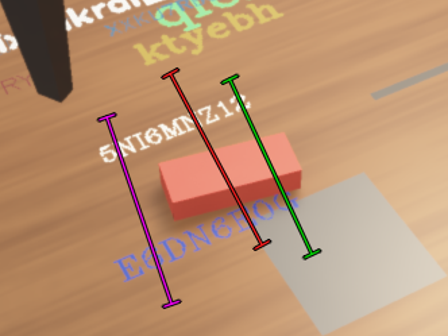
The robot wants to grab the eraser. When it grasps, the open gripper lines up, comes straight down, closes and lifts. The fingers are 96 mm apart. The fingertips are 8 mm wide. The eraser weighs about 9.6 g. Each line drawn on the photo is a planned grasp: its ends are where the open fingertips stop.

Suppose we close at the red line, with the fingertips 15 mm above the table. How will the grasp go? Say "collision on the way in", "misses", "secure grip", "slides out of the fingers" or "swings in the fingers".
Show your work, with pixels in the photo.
Open fingertips: (170, 73) and (262, 244)
Way in: clear.
Between the pads: nothing. They close 3 mm short of it.
Answer: misses
